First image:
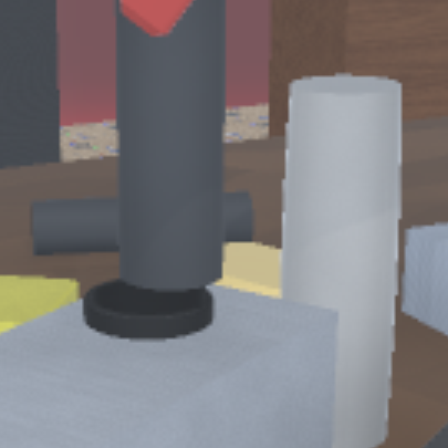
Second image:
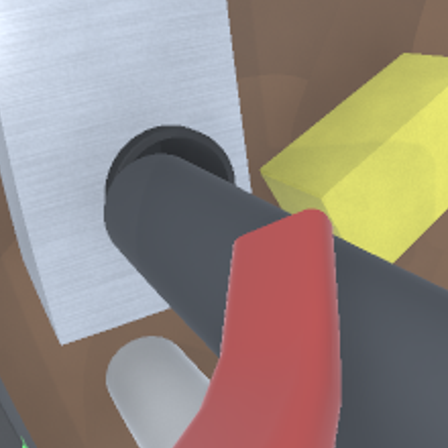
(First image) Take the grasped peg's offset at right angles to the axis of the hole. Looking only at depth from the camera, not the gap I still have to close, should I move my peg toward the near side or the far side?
Toward the far side.
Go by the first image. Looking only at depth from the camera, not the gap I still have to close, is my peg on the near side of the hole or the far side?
It's on the near side.
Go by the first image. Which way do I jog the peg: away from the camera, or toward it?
away
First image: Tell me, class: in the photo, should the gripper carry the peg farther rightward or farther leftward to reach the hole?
It should carry it farther leftward.
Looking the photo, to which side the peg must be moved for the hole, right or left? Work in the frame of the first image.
Left
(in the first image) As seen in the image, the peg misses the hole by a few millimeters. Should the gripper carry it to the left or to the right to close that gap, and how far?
To the left, 5 mm
